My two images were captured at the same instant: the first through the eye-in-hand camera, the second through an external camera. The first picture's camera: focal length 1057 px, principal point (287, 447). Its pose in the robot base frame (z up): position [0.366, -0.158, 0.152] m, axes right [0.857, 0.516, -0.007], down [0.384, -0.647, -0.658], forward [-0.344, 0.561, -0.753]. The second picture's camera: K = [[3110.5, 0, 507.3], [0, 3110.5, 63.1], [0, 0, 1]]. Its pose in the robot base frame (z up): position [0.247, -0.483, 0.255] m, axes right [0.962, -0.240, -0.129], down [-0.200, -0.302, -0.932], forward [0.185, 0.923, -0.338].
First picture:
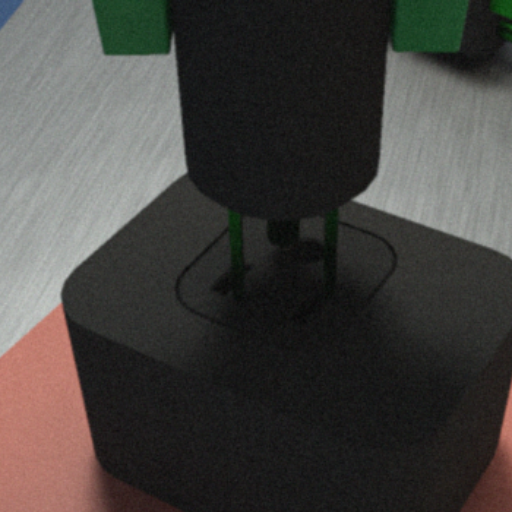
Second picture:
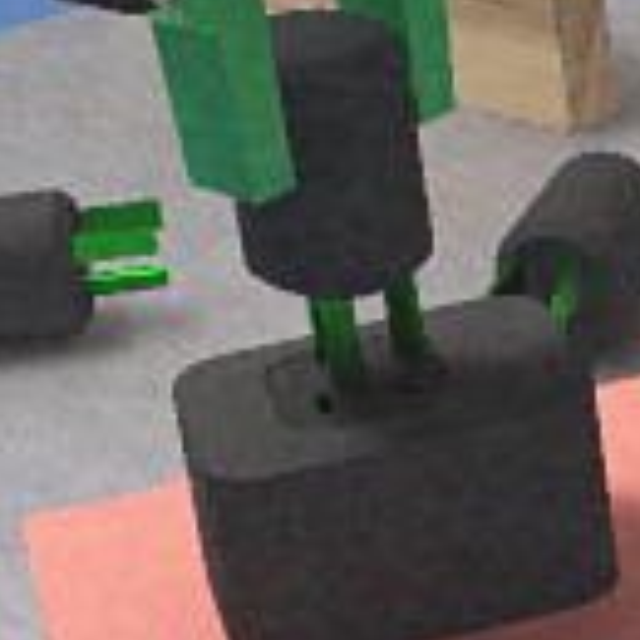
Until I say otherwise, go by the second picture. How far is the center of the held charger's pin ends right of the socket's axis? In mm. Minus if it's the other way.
0.2
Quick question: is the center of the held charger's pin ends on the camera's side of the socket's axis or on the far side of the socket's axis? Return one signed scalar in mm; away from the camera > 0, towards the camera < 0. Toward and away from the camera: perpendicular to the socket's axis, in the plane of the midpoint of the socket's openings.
-1.1
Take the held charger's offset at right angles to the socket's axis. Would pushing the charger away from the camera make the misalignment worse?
No
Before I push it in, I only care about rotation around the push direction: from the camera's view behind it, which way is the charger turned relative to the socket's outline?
Counterclockwise
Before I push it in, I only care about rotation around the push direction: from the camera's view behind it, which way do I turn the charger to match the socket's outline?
Clockwise
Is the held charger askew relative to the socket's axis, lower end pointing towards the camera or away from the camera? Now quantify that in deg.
0.0°
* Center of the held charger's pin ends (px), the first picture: (283, 264)
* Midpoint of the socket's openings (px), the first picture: (287, 272)
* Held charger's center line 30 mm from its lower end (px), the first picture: (281, 72)
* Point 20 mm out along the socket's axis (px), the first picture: (286, 153)
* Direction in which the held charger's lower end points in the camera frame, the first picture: [0.01, 0.66, 0.75]
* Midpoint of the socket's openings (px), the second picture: (358, 380)
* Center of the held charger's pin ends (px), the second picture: (358, 370)
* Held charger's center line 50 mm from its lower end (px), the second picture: (308, 63)
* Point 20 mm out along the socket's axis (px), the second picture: (339, 261)
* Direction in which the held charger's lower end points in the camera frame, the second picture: [0.13, 0.93, 0.34]
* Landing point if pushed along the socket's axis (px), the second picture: (360, 383)
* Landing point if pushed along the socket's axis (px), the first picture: (284, 276)
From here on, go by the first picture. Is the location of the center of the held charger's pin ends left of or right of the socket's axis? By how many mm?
Left, 0.5 mm
